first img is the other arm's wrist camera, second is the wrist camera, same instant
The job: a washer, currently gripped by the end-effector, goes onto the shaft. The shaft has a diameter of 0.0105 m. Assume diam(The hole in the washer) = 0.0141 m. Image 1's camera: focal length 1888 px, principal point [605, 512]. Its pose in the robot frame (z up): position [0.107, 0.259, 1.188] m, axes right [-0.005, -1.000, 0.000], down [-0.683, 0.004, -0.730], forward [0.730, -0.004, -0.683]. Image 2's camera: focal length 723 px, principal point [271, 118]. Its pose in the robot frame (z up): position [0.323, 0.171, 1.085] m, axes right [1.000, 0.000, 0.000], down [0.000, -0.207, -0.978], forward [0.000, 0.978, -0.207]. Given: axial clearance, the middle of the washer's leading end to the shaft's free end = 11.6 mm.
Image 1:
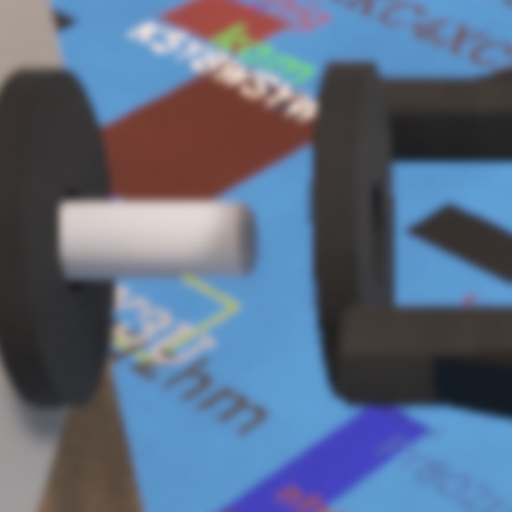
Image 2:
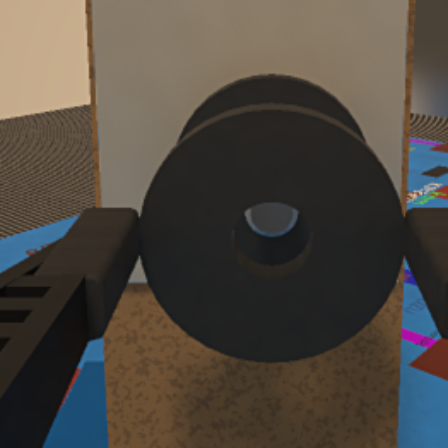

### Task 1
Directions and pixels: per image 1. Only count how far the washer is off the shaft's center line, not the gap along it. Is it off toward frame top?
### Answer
Yes
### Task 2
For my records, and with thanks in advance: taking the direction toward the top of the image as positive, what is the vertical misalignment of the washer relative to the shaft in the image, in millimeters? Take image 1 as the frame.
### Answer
+0.9 mm
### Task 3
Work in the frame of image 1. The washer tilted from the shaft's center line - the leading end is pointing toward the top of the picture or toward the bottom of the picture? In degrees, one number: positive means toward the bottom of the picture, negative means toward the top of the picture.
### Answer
0
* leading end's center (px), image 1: [335, 232]
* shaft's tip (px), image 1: [252, 239]
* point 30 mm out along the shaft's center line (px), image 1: [469, 239]
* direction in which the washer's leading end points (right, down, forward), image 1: [-1.00, 0.00, 0.00]
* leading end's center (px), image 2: [271, 229]
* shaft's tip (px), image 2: [271, 213]
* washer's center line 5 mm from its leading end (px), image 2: [271, 239]
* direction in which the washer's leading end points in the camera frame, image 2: [0.00, -0.21, 0.98]
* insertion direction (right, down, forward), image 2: [0.00, -0.21, 0.98]
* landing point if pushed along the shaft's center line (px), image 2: [271, 208]
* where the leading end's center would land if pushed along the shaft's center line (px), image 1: [251, 233]
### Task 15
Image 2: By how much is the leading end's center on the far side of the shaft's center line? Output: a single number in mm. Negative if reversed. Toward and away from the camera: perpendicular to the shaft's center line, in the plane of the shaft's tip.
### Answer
-1.1
